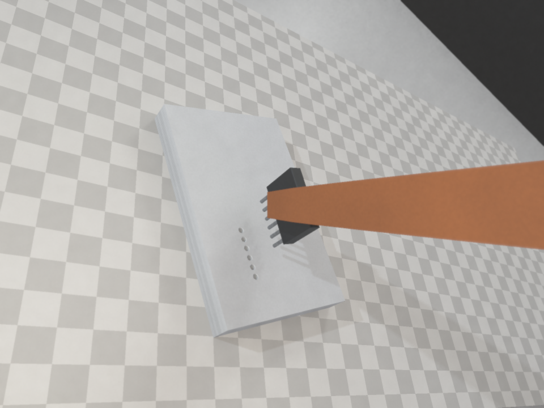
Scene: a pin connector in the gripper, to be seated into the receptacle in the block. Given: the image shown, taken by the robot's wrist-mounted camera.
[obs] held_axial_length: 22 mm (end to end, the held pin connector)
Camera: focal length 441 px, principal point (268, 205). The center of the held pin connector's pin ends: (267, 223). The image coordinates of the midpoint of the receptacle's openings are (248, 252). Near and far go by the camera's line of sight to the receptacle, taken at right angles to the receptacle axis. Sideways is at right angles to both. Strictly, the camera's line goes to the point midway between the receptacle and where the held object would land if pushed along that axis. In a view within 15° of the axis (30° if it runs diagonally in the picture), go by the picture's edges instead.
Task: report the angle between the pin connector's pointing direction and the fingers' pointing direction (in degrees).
25
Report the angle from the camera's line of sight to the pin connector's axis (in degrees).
43
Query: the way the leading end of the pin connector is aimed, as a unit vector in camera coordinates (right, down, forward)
[-0.56, 0.43, 0.71]
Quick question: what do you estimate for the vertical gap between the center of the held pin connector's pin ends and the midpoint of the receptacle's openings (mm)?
3.8
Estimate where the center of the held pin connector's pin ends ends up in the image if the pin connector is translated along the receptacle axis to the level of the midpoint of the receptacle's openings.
(261, 227)
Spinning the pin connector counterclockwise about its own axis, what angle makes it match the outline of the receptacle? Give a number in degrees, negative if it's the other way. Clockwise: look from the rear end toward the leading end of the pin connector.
2
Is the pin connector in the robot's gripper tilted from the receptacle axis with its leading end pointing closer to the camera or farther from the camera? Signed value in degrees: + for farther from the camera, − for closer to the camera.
2
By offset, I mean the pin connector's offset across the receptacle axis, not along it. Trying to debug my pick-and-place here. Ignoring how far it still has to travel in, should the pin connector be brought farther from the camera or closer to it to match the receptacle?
Closer
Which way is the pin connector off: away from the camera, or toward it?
away
